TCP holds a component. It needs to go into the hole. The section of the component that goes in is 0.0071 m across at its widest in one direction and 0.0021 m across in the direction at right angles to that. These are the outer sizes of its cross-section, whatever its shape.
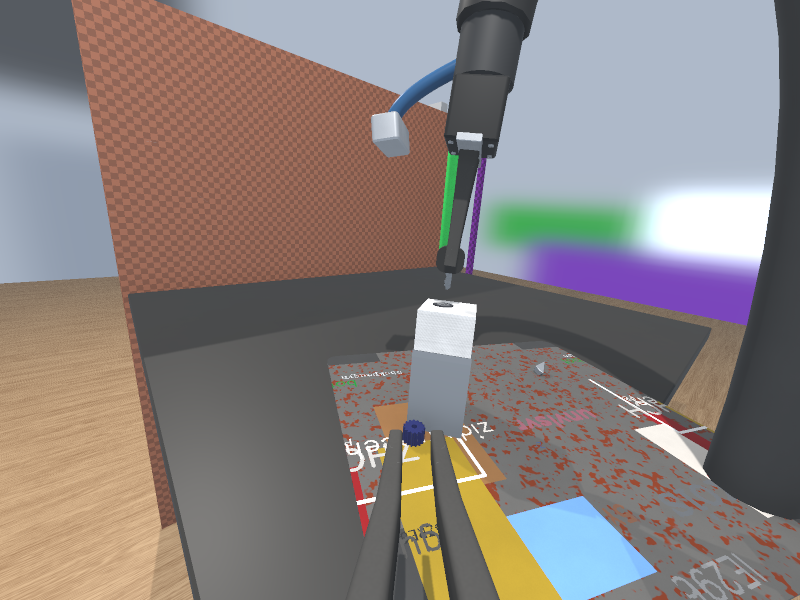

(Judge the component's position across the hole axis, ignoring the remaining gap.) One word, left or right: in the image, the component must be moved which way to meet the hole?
left
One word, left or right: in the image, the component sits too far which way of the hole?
right
